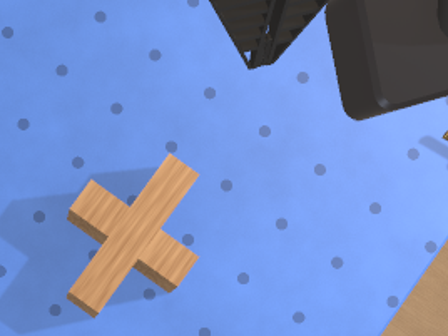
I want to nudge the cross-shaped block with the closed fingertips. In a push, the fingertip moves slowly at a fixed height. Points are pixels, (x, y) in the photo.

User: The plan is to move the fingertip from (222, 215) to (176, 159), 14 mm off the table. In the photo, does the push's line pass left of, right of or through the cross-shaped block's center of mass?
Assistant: Right of it

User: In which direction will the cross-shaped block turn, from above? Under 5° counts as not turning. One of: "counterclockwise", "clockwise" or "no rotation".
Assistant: counterclockwise
